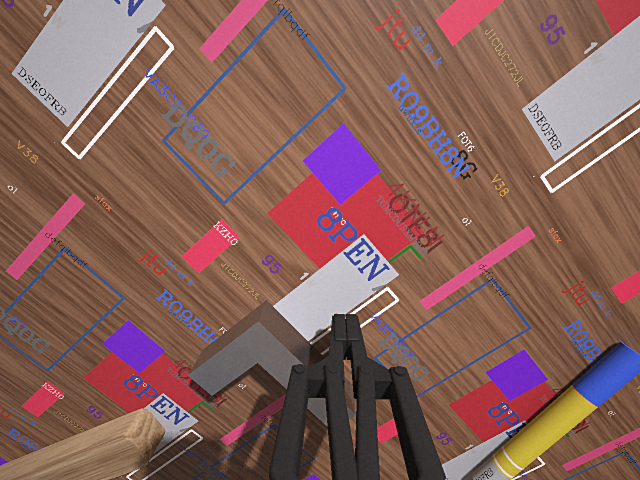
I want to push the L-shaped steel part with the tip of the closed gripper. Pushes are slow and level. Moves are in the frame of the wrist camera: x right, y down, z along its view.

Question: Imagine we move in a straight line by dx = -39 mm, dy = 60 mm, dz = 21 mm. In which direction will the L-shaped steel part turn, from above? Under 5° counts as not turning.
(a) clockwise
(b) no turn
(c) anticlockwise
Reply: a

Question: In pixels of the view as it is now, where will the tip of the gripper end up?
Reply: (281, 407)

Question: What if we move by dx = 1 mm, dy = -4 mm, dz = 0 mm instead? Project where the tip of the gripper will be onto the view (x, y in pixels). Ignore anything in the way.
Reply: (345, 316)

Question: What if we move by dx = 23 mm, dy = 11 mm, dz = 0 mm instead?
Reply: (384, 342)

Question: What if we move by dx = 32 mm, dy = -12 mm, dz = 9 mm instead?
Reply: (396, 299)
